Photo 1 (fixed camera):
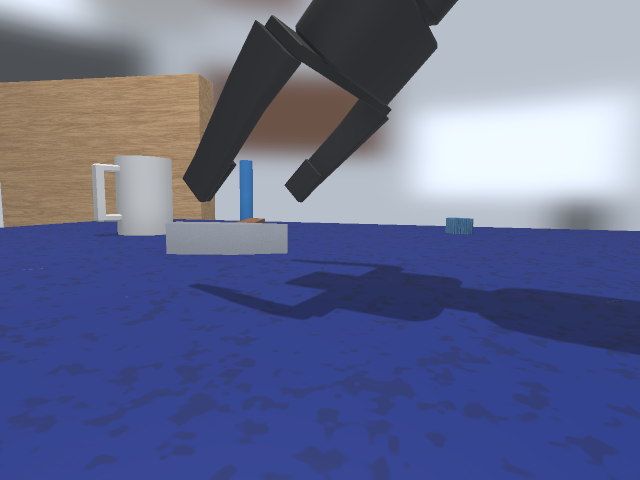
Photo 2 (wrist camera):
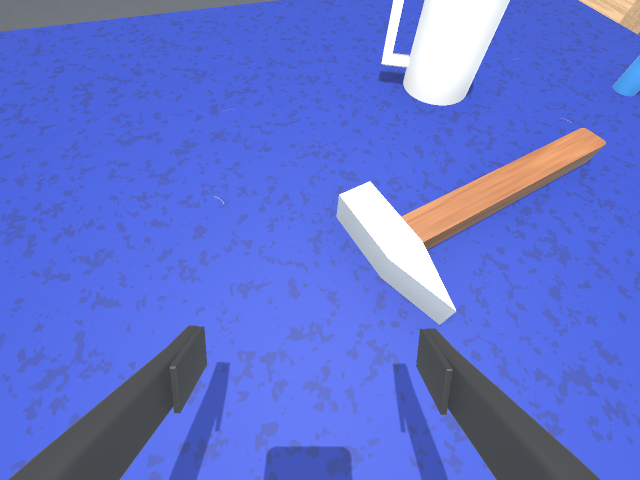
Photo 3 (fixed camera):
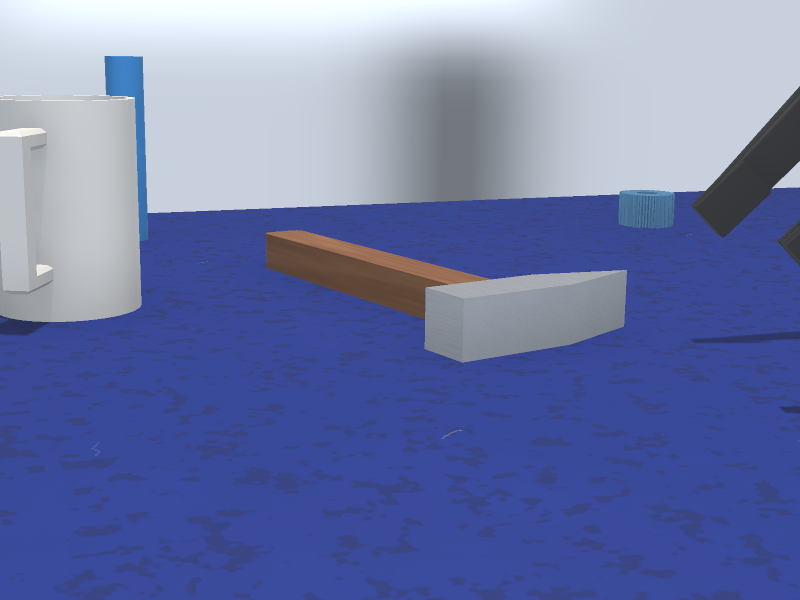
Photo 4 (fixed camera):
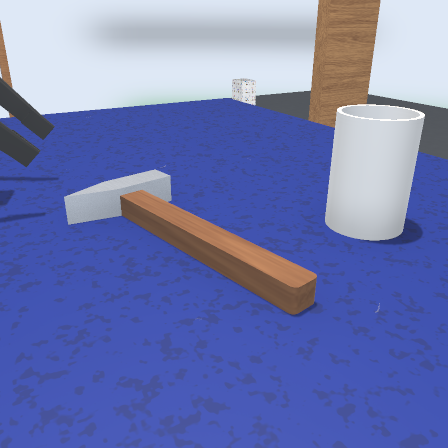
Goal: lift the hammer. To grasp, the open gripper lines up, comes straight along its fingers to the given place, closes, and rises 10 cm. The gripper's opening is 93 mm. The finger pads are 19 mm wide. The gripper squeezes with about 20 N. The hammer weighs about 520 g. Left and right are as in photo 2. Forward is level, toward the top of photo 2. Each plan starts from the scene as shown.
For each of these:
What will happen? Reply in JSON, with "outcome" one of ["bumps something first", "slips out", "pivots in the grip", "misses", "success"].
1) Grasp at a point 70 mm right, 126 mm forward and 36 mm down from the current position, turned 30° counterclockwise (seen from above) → {"outcome": "bumps something first"}
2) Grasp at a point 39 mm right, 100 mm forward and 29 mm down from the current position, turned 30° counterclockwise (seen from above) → {"outcome": "success"}
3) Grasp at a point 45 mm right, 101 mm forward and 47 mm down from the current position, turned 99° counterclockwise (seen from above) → {"outcome": "bumps something first"}
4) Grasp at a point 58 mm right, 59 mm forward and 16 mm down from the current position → {"outcome": "misses"}
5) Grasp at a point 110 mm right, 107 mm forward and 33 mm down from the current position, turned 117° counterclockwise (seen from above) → {"outcome": "pivots in the grip"}
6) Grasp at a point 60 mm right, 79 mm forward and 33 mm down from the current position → {"outcome": "pivots in the grip"}
